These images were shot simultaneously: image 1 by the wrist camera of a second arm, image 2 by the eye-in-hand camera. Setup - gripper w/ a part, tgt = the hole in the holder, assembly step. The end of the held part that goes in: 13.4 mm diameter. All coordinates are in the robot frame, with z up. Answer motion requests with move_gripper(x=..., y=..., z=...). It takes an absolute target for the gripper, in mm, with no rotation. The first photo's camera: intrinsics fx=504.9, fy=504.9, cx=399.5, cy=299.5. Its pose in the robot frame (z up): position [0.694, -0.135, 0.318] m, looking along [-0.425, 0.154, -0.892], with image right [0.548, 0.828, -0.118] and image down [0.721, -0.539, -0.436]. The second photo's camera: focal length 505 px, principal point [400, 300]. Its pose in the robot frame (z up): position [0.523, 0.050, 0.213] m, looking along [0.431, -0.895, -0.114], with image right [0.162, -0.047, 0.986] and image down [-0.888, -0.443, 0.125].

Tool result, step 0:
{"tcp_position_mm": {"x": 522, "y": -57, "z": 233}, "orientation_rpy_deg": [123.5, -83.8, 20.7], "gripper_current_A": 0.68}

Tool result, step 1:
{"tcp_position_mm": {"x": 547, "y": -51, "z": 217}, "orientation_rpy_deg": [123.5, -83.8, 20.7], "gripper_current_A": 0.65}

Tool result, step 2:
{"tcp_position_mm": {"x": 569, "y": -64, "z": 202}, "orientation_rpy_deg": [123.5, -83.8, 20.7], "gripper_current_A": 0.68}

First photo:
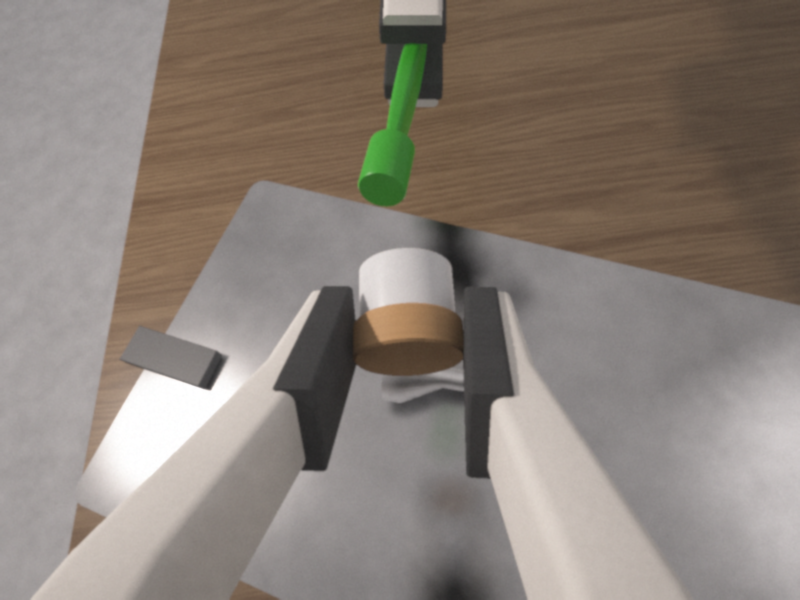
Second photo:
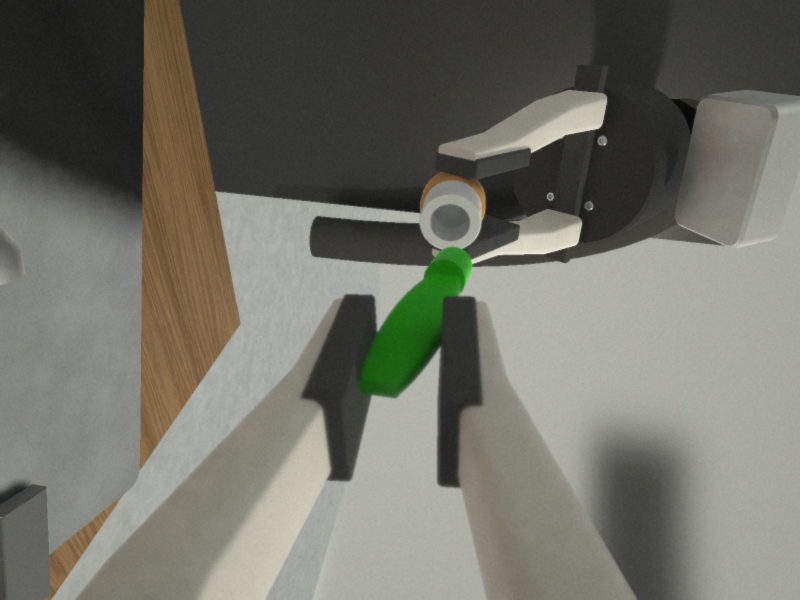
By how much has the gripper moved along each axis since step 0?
{"x": 47, "y": -7, "z": -31}
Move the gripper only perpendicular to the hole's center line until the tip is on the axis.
move_gripper(x=572, y=-60, z=199)
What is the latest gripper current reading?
0.68 A
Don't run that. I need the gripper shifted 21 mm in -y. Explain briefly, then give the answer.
Now at {"x": 569, "y": -64, "z": 202}
Move by {"x": 0, "y": -21, "z": 0}
x: 569 + 0 = 569
y: -64 - 21 = -85
z: 202 + 0 = 202
Final answer: move_gripper(x=569, y=-85, z=202)
